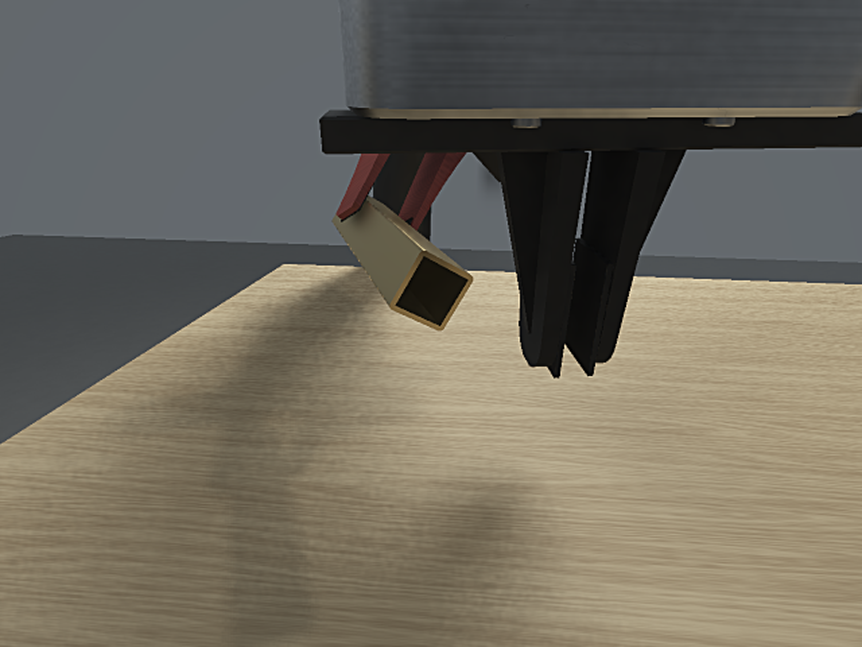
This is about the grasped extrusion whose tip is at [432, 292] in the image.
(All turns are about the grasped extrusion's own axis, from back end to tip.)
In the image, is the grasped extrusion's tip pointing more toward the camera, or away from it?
toward
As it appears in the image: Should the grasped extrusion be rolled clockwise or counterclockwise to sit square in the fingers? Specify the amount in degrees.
12° clockwise
